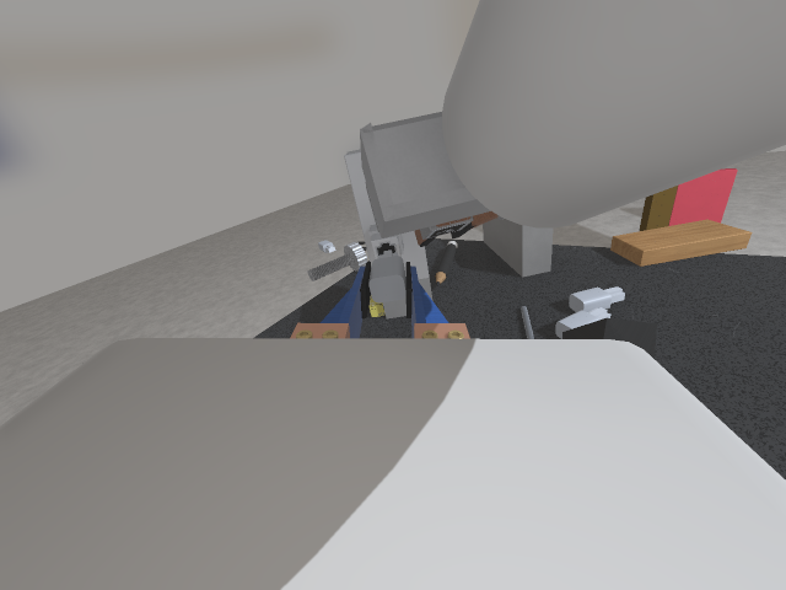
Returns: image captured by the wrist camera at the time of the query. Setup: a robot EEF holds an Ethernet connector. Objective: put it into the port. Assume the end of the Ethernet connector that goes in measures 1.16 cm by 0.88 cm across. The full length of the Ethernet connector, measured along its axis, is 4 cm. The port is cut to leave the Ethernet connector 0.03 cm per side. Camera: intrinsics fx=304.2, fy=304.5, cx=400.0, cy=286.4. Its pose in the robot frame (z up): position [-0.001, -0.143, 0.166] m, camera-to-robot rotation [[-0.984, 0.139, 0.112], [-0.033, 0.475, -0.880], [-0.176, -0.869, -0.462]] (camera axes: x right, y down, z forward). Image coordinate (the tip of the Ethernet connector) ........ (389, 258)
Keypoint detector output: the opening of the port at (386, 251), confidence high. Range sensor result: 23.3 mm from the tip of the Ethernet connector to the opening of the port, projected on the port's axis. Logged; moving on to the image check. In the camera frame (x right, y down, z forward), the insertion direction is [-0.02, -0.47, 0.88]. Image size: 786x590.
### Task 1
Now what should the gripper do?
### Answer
Move the Ethernet connector 0.2 cm to the left and 0.4 cm further from the camera. Then guide it straight in.
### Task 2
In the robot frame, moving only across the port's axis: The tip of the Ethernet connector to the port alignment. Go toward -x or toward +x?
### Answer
+x
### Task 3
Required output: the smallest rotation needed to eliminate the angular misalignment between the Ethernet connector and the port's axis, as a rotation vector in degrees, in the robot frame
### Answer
[0, 0, 1]
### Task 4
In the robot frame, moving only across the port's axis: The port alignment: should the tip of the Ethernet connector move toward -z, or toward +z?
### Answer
-z
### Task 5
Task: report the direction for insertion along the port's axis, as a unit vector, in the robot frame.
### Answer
[0.05, -1.00, 0.00]
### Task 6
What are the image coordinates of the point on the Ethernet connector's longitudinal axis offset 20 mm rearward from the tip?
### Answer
(388, 272)
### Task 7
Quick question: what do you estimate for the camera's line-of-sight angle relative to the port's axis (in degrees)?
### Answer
21.2
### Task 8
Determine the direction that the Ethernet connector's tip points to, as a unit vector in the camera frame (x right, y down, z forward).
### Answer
[-0.01, -0.47, 0.88]
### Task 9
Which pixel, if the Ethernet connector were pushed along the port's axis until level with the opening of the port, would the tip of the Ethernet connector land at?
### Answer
(389, 245)
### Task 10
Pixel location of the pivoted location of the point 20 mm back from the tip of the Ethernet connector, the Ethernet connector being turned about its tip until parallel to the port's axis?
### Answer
(389, 272)
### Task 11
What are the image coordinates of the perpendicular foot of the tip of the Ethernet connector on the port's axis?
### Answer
(385, 264)
